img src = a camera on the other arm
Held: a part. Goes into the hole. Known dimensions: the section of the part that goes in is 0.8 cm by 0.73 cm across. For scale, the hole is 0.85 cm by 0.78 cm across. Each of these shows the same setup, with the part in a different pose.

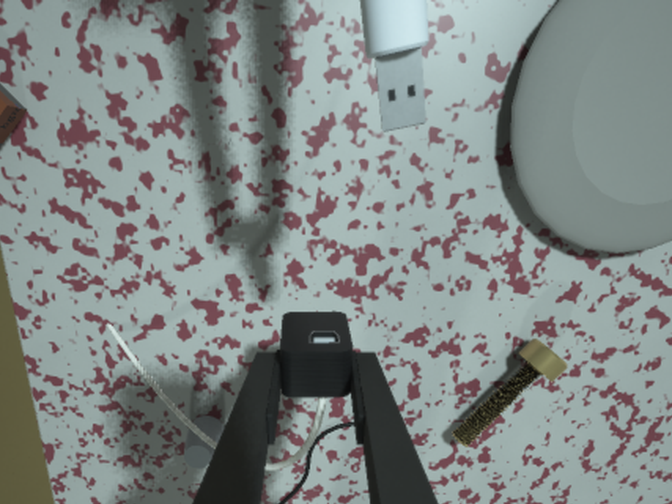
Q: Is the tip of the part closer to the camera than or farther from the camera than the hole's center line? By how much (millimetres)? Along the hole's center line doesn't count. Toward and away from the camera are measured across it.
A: 29 mm closer

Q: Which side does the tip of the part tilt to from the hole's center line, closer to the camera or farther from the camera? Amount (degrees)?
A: 2° farther

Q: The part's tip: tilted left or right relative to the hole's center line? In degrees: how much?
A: 11° right

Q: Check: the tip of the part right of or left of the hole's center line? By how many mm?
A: 17 mm right

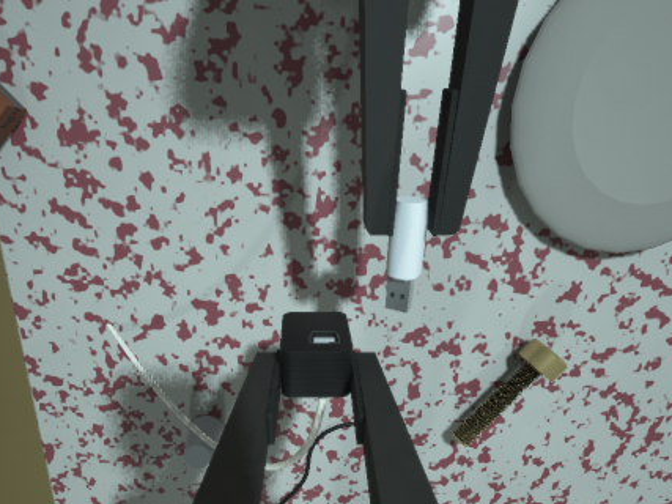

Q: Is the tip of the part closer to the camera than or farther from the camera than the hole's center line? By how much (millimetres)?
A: 23 mm farther

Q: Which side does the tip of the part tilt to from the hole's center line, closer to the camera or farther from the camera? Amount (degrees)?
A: 3° farther

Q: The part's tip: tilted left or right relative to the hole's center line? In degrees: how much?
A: 0°

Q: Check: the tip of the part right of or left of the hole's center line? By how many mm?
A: 24 mm right

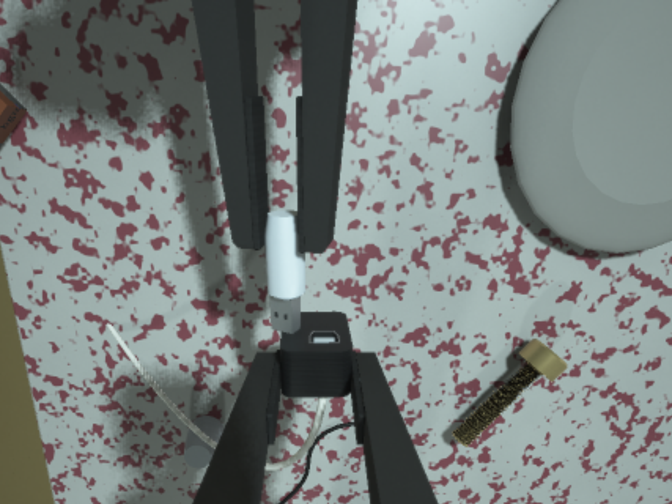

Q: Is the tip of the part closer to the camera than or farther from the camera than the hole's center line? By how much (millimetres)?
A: 6 mm farther

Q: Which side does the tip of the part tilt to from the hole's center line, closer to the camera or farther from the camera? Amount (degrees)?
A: 0°

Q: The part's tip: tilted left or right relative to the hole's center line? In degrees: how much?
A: 0°

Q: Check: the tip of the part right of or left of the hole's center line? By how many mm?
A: 12 mm left
